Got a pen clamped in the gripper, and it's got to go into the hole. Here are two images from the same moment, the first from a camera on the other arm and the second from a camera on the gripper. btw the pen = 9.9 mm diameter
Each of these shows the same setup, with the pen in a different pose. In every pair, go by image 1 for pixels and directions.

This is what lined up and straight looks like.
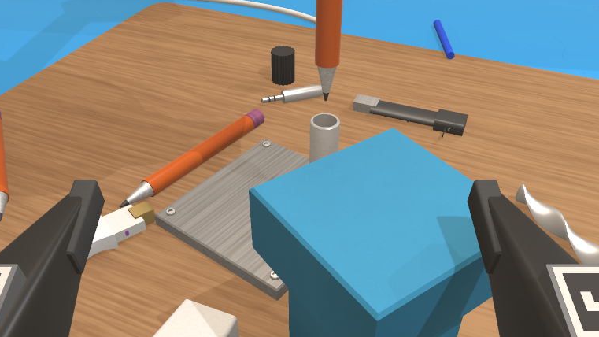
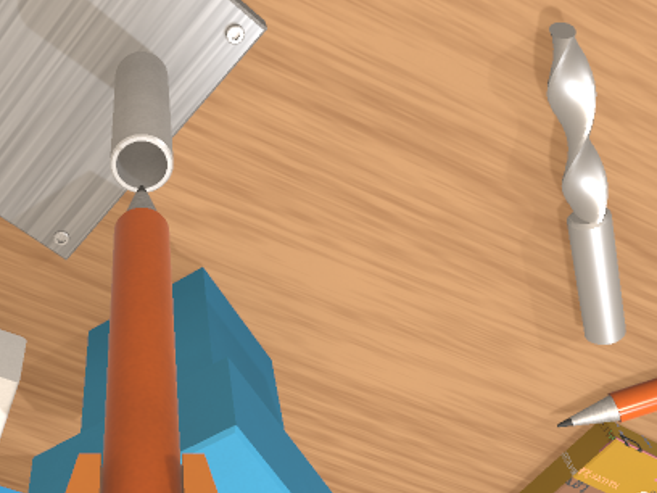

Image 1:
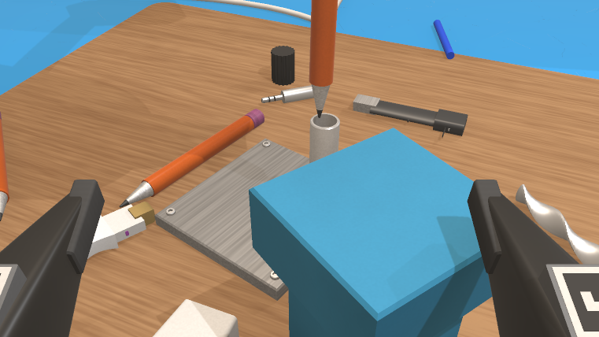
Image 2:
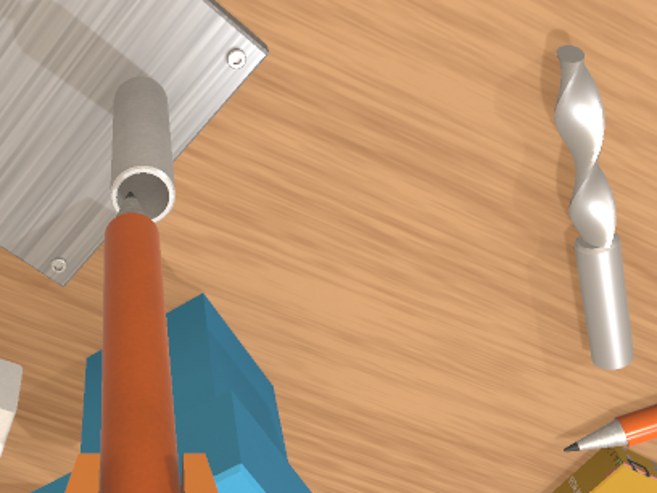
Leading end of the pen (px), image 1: (319, 117)
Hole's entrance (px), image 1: (325, 120)
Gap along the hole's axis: 0.9 mm

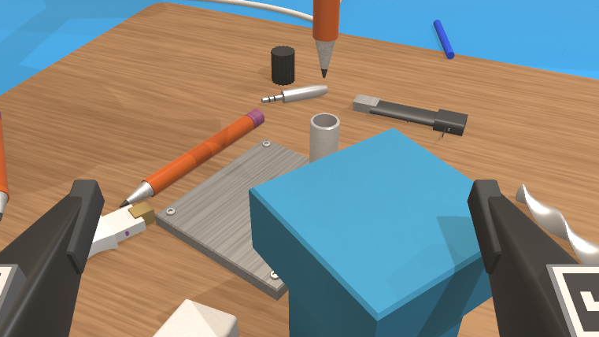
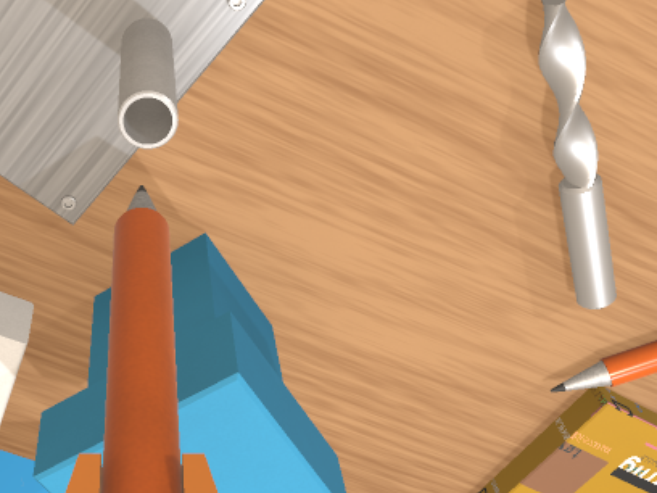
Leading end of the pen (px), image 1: (324, 77)
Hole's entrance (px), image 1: (325, 120)
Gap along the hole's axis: 22.8 mm
